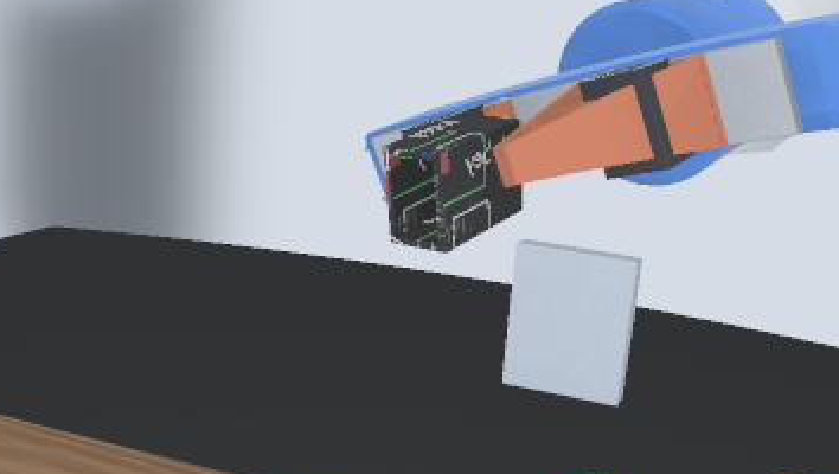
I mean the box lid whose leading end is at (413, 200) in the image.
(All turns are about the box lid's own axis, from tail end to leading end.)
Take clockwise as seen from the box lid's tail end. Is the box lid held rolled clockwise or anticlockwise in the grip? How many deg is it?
18° anticlockwise
